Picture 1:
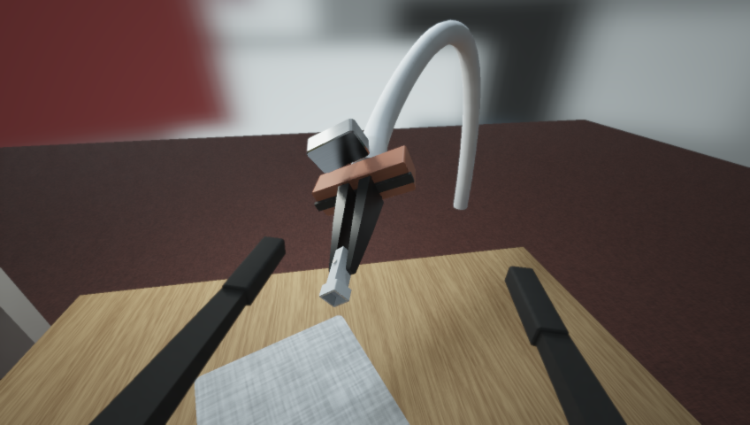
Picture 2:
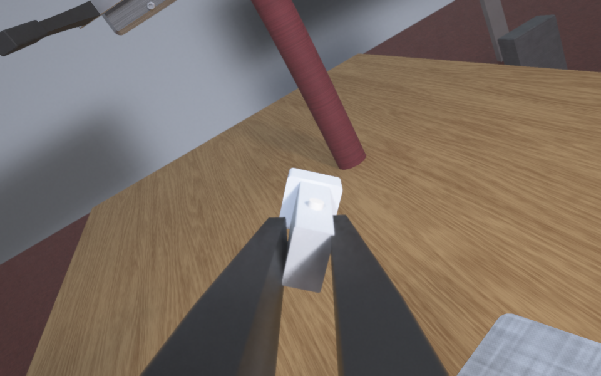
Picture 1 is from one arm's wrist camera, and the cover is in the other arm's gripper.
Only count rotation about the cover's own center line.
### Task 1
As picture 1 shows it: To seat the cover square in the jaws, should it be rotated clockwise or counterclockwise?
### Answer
clockwise
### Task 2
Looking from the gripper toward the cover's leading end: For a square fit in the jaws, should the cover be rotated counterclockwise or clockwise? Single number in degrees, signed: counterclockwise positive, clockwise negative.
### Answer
15
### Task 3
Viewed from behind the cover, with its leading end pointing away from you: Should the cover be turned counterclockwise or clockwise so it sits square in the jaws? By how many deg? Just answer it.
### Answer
counterclockwise, 15°
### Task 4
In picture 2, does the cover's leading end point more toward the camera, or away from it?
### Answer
away
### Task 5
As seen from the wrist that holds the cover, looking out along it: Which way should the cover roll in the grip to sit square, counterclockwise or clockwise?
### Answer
counterclockwise
